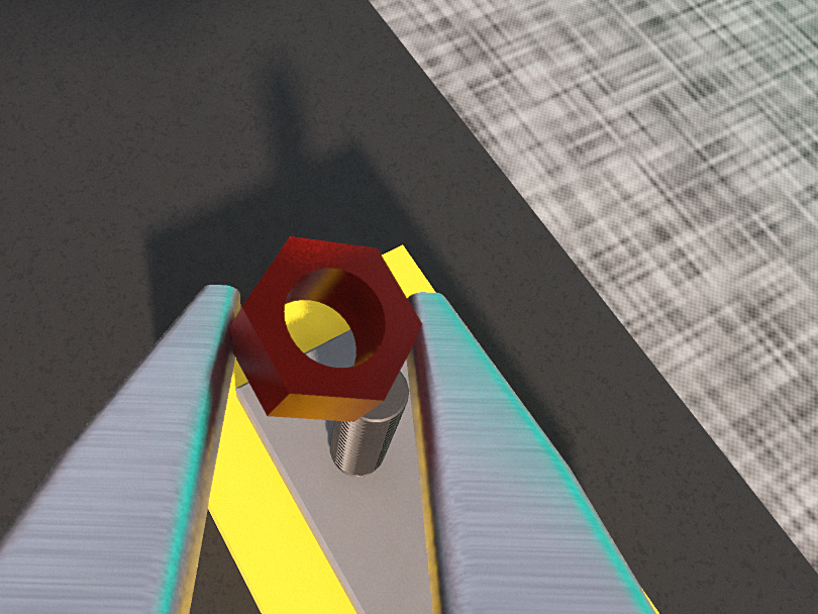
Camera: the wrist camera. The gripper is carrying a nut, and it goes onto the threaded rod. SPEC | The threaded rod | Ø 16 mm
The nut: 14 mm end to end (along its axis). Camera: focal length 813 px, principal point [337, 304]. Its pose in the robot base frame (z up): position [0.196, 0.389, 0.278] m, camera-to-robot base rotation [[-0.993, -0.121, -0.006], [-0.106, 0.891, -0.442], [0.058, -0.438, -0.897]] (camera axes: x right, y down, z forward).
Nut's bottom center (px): [310, 345]

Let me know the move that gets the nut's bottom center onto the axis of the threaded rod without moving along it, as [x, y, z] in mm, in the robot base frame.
[-14.8, -11.6, 0.0]
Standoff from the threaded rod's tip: 47.9 mm
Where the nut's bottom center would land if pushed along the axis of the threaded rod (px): [304, 430]
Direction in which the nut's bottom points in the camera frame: [-0.32, 0.37, 0.87]

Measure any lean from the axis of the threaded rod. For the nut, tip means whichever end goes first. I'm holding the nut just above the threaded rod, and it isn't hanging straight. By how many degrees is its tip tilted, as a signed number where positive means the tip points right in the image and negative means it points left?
-16°

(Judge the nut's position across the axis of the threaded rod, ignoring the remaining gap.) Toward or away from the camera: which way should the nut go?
Away from the camera

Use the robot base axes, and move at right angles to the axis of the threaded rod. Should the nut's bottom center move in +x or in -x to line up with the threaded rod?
-x
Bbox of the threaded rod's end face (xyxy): [343, 359, 406, 419]
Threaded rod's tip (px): [375, 389]

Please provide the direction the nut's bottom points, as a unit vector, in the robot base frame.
[0.27, -0.03, -0.96]
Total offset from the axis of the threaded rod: 18.8 mm
